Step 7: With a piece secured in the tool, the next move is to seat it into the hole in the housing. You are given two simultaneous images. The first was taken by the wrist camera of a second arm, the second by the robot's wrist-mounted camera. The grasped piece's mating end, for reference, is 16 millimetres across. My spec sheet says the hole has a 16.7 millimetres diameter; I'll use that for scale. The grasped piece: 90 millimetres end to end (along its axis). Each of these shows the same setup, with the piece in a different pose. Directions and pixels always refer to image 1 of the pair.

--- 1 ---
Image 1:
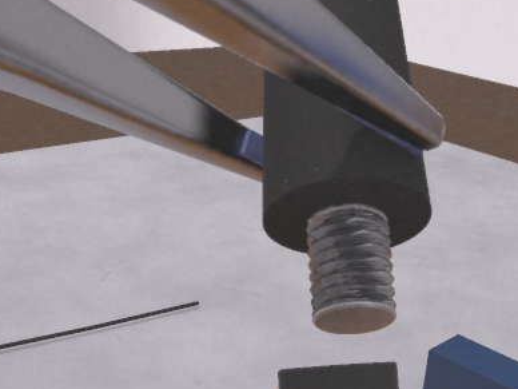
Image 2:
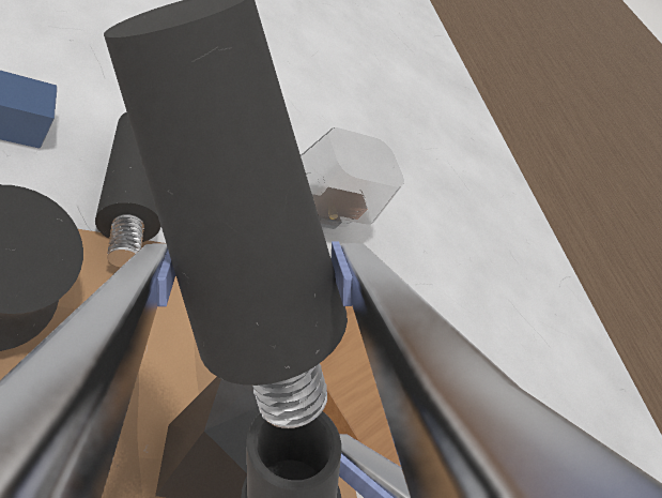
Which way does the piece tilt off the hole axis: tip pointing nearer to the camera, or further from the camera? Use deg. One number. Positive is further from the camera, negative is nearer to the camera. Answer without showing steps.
-18
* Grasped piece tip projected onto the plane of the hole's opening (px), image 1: (357, 363)
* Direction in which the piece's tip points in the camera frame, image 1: [0.06, 0.92, -0.38]

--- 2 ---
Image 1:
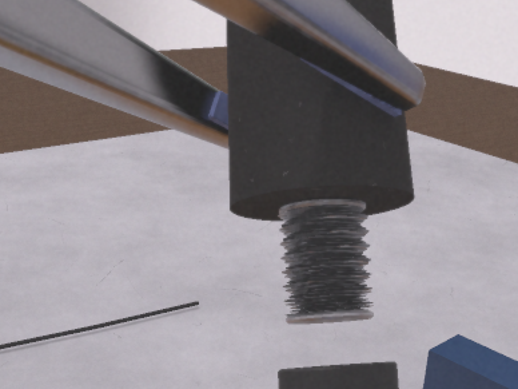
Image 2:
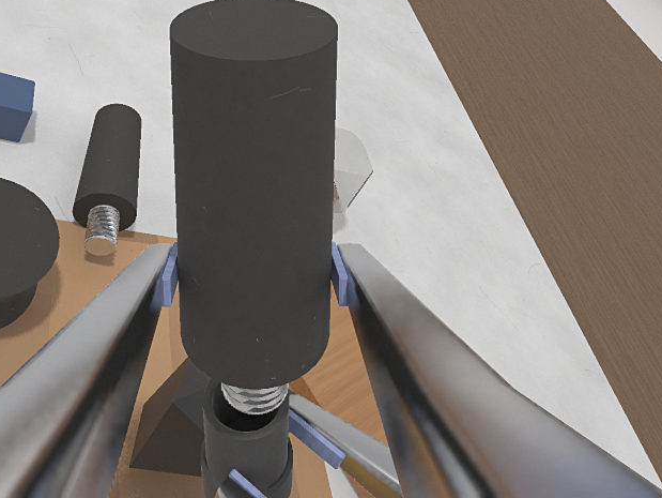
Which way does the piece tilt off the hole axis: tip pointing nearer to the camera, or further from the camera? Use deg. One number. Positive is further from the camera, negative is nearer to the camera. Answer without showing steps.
0
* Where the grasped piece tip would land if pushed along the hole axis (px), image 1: (332, 366)
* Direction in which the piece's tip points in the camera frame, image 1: [0.07, 0.99, -0.08]

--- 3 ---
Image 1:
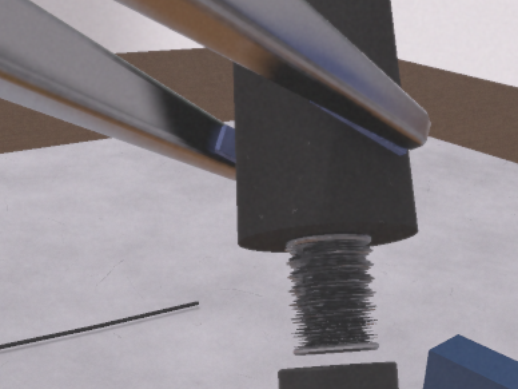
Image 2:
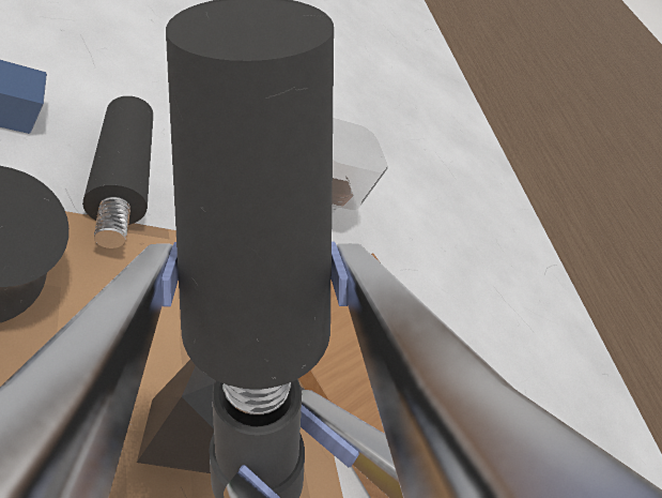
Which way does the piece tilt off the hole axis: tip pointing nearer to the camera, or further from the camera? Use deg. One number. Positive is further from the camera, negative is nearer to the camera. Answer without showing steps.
-1
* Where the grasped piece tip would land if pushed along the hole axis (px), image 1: (337, 365)
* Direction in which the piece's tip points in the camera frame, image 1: [0.07, 0.99, -0.09]

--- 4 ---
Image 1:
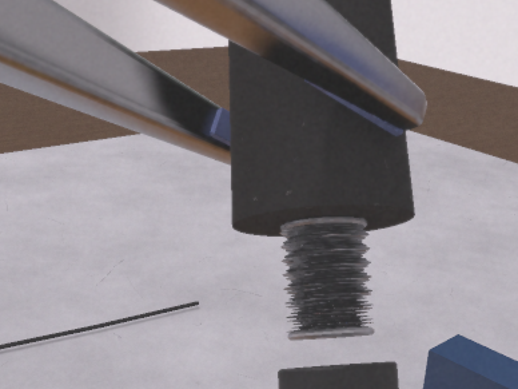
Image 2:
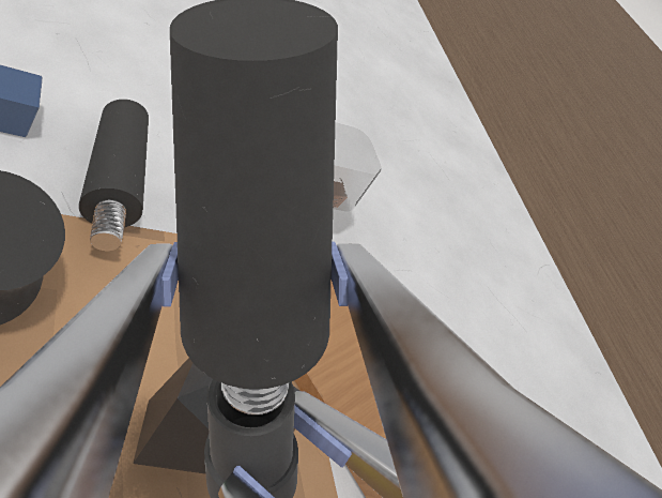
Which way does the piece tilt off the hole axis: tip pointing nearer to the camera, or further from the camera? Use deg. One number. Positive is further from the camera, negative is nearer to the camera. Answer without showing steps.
0
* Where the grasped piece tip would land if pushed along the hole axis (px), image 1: (333, 365)
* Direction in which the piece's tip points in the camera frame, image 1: [0.07, 0.99, -0.08]

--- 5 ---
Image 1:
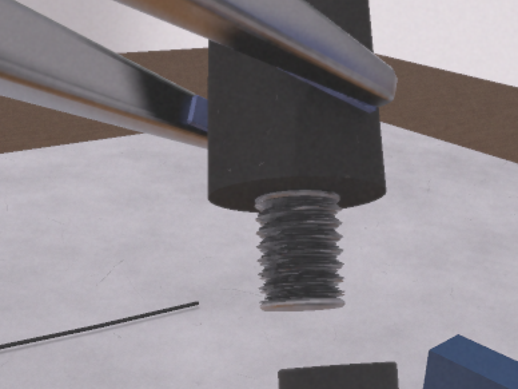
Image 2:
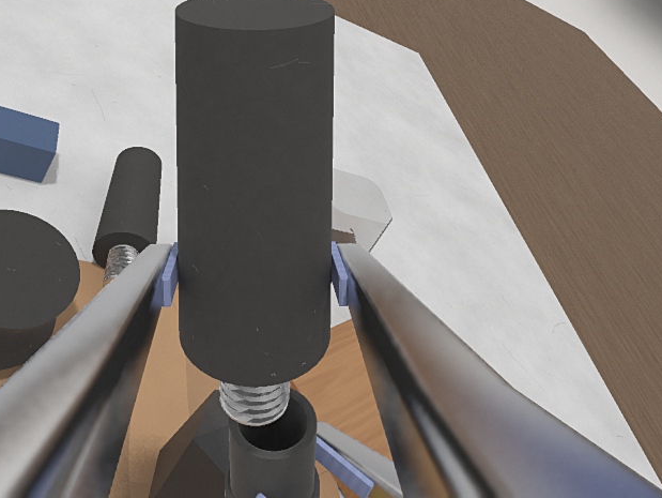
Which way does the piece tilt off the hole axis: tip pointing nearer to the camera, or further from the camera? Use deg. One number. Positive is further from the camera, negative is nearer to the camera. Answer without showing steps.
0
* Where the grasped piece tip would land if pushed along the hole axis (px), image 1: (306, 367)
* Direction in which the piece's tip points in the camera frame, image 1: [0.05, 0.99, -0.09]
